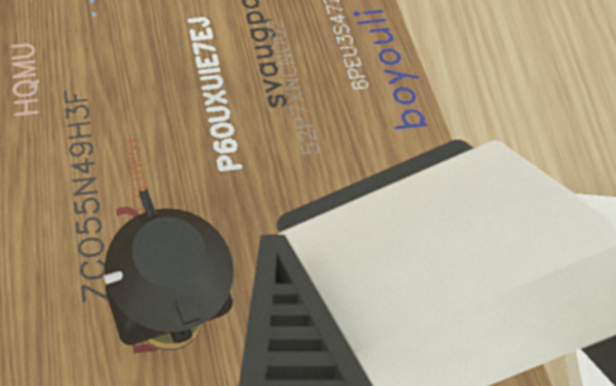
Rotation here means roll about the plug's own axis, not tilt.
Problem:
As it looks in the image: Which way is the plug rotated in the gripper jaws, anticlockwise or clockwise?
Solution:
anticlockwise

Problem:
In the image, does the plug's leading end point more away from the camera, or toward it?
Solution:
away

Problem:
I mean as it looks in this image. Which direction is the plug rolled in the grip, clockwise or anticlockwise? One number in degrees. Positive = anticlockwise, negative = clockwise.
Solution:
26
